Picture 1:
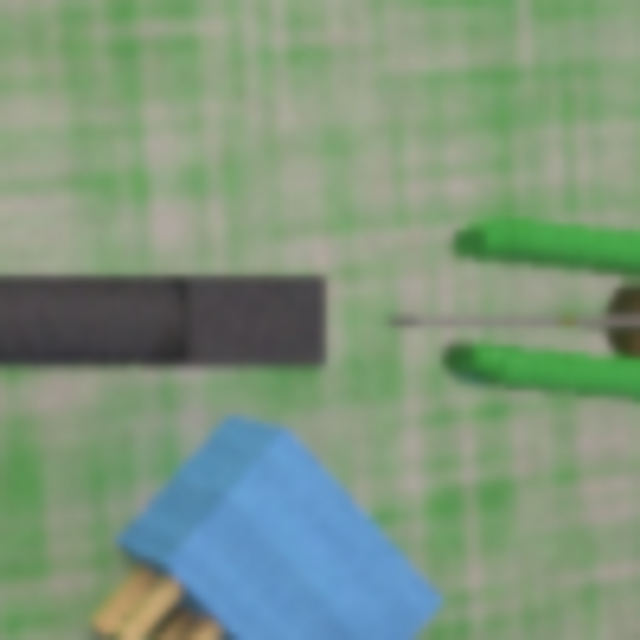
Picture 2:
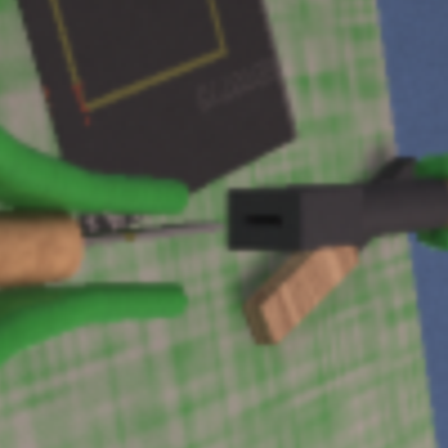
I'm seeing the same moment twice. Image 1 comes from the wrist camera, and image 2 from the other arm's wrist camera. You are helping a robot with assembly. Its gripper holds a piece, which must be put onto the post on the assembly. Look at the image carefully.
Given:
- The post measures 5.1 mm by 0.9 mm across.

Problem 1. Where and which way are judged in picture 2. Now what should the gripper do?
It's lined up and straight, so slide it straight on.
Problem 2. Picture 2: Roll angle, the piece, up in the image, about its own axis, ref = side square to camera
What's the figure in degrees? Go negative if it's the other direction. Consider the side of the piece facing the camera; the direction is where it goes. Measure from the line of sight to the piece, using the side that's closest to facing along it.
-5
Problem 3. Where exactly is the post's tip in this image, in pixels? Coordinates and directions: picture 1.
[403, 322]
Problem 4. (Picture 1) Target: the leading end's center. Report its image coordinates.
[295, 321]
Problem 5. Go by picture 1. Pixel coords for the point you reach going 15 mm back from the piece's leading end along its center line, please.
[128, 321]
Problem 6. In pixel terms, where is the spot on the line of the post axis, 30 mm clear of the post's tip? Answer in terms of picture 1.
[73, 321]
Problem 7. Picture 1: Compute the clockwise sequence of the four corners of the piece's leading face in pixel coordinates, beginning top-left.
[264, 278], [329, 276], [329, 367], [264, 365]
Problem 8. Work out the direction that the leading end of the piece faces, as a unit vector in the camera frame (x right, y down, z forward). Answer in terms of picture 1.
[0.91, 0.02, 0.42]
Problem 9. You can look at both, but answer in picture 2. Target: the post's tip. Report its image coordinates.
[205, 226]
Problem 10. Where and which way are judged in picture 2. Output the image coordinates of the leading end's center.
[262, 220]
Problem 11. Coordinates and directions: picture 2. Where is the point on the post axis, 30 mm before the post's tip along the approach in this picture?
[357, 210]
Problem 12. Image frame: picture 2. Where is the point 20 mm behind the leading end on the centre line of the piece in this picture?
[359, 210]
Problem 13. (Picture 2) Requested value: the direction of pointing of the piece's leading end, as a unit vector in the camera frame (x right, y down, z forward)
[-0.54, 0.04, -0.84]
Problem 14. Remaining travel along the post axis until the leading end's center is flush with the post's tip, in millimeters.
10.3 mm
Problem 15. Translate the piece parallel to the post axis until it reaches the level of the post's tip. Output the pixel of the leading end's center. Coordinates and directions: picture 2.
[205, 226]
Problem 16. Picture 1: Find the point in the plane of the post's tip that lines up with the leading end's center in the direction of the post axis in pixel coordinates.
[403, 322]
